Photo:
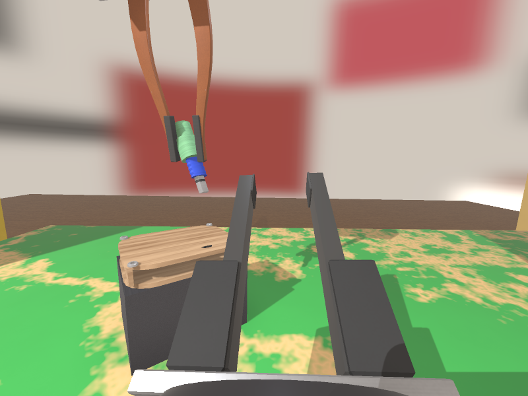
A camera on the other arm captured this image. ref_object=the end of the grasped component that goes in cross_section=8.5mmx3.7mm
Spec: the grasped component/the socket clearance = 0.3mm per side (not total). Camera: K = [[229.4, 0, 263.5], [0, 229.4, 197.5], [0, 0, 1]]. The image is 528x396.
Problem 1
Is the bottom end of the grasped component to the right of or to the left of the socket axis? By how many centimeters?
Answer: Left, 0.10 cm

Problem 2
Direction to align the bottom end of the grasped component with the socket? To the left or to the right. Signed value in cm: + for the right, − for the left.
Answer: 0.10

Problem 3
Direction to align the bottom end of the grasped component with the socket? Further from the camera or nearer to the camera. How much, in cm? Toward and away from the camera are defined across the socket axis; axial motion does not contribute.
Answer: Hard to tell from this view: somewhere between 0.60 cm nearer and 0.40 cm further. I'd look again from closer, or from another side.

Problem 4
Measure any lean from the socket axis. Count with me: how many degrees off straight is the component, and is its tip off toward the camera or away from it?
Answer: 21 degrees, toward the camera.

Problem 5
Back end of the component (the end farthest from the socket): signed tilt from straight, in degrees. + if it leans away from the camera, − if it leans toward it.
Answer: 21°

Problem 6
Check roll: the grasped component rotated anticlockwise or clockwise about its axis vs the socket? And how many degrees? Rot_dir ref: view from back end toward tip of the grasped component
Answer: Unclear from this view: probably between 1° clockwise and 42° anticlockwise. A closer look or another angle would help.

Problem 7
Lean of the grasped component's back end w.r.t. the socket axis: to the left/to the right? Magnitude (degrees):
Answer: Left, 17°

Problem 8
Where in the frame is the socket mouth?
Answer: (207, 246)

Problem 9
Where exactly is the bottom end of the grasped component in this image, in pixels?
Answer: (204, 192)

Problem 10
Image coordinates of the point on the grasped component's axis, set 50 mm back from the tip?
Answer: (185, 136)

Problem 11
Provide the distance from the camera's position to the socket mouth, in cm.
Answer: 19.9 cm

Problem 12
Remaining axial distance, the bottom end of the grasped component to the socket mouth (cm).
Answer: 4.47 cm

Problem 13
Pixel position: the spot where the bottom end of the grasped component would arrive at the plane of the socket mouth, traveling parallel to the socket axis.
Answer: (205, 244)
